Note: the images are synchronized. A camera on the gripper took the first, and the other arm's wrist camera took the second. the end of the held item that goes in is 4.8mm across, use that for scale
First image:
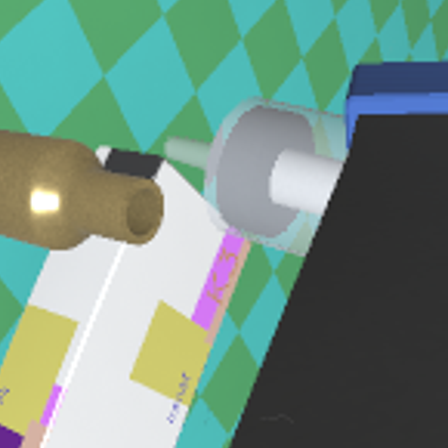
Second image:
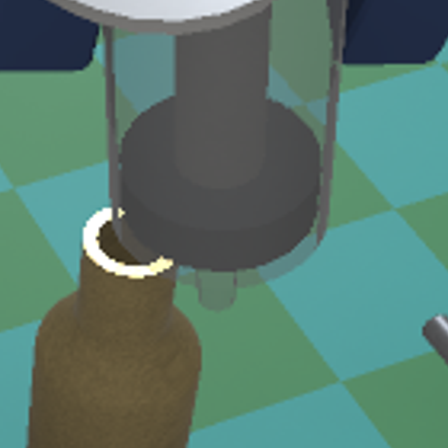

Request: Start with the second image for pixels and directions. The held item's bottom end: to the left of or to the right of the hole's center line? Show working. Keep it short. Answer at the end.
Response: Leading end at (216, 297), hole at (132, 240)
Gap along the axis ≈ 0.4 mm
Pushed straight in, it lands at (215, 300)
Its miss has a component of 91.6 px to the right
Scale that way ≈ 9.29 px/mm
Offset = 91.6 / 9.29 = 9.9 mm
Answer: right
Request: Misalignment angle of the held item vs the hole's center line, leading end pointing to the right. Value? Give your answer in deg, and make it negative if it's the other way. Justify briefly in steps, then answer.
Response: Leading end at (216, 297)
30 mm back along its center line: (220, 97)
If it were straight, that would be at (253, 89)
The difference has a component of 31.8 px to the left
At about 10.62 px/mm, that's 31.8 / 10.62 = 3.0 mm
Its back end leans asin(3.0 / 30) = 6° that way, so its leading end points to the right
Answer: 6
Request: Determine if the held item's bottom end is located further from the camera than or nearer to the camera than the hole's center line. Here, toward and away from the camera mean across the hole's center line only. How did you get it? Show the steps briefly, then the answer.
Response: The second image: leading end at (216, 297), hole at (132, 240)
The first image: leading end at (171, 147), hole at (142, 212)
Let g be the gap along the axis, d the offset away from the second image's camera, and s the offset to the right in the second image
s ≈ 9.9 mm
In the second image it looks -4.9 mm out along the axis: 0.7 g + 0.72 d - 0.02 s = -4.9
In the first image it looks 2.5 mm out along the axis: 0.76 g - 0.62 d - 0.21 s = 2.5
Solving: g = 0.4 mm, d = -6.9 mm
Answer: nearer
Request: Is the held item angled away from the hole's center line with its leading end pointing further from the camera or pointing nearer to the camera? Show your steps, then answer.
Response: Leading end at (216, 297)
30 mm back along its center line: (220, 97)
If it were straight, that would be at (253, 89)
The difference has a component of 10.7 px nearer to the camera
At about 6.82 px/mm, that's 10.7 / 6.82 = 1.6 mm
Its back end leans asin(1.6 / 30) = 3° that way, so its leading end points further from the camera
Answer: further
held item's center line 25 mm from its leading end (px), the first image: (302, 180)
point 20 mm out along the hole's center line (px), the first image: (242, 233)
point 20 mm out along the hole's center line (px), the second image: (149, 107)
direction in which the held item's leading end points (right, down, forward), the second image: [0.13, 0.71, 0.69]
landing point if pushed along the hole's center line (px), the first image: (170, 146)
